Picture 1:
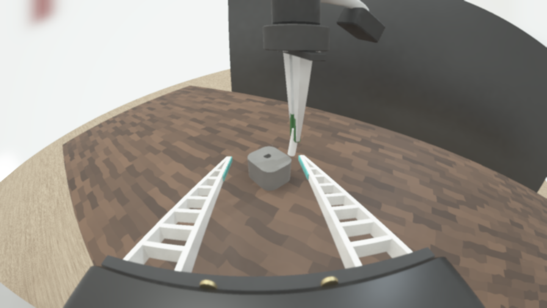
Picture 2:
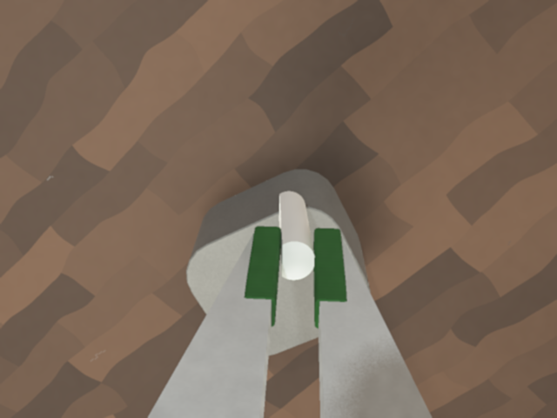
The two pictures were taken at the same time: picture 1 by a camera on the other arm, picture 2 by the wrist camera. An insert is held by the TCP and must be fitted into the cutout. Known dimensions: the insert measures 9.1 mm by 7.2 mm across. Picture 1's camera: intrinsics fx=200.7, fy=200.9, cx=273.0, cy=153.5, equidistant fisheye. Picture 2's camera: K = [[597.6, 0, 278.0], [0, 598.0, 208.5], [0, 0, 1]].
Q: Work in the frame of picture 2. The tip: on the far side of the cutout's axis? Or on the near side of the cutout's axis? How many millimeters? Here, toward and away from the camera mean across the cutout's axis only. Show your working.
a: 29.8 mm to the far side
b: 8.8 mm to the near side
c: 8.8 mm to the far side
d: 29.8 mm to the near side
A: Picture 2: tip at [288, 207], cutout at [261, 290]
Picture 1: tip at [291, 154], cutout at [267, 155]
Let g be the gap along the axis, d the offset away from picture 2's camera, and s the offset to the right in picture 2
s ≈ 6.2 mm
In picture 2 it looks -23.2 mm out along the axis: 0.54 g + 0.84 d - 0.03 s = -23.2
In picture 1 it looks 2.0 mm out along the axis: 0.82 g - 0.08 d - 0.56 s = 2.0
Solving: g = 3.8 mm, d = -29.8 mm
Answer: d

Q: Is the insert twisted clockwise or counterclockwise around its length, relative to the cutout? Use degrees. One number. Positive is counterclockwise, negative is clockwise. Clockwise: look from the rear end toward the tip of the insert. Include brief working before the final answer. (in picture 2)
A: Across its tip, its midline runs from [275, 207] to [301, 207]
Matched to the cutout, that would run from [277, 212] to [300, 201]
So it's rolled about 28° clockwise
Answer: -28

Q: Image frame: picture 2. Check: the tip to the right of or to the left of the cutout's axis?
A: Right

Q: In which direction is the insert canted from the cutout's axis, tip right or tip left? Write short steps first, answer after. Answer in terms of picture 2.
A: Tip at [288, 207]
30 mm back along its center line: [293, 250]
If it were straight, that would be at [287, 261]
The difference has a component of 5.0 px right
At about 4.39 px/mm, that's 5.0 / 4.39 = 1.1 mm
Its rear end leans asin(1.1 / 30) = 2° that way, so its tip points left
Answer: Left

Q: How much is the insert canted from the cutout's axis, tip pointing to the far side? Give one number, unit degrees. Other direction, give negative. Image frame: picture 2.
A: 5
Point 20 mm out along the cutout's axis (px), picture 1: [267, 142]
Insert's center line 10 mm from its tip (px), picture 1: [292, 147]
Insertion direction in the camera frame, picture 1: [-0.01, 0.83, 0.56]
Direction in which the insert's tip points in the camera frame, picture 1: [-0.11, 0.81, 0.57]
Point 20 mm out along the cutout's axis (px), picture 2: [257, 330]
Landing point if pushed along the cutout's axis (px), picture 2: [288, 201]
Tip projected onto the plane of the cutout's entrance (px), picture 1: [291, 156]
